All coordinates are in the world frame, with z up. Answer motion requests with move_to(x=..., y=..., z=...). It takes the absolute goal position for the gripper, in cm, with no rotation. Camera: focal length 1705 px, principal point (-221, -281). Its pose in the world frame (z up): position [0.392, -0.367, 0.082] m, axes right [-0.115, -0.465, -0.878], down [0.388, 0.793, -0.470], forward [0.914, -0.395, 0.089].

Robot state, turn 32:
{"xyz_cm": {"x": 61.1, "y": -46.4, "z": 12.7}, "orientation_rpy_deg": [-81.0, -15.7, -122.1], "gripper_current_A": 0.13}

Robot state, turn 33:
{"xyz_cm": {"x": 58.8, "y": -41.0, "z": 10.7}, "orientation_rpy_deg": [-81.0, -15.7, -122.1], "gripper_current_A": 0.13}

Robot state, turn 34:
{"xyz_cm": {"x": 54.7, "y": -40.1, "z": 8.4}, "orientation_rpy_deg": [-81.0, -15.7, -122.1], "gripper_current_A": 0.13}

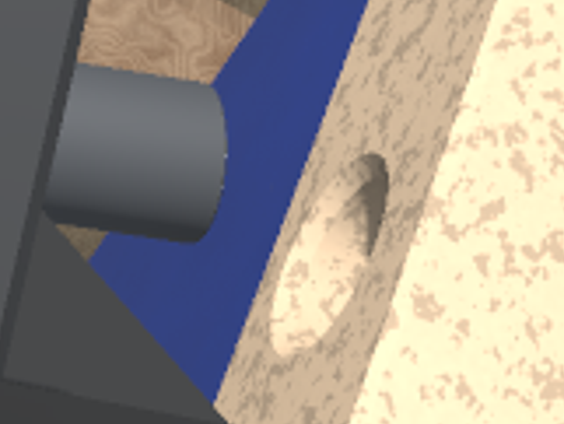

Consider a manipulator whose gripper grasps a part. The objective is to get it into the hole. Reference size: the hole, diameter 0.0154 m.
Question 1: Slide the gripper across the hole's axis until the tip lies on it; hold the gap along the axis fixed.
move_to(x=53.6, y=-39.6, z=8.4)
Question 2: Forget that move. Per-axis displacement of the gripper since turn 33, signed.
{"x": -4.1, "y": 0.9, "z": -2.3}
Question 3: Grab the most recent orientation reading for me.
[-81.0, -15.7, -122.1]
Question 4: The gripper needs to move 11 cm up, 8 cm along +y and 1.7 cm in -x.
move_to(x=53.0, y=-32.1, z=19.4)
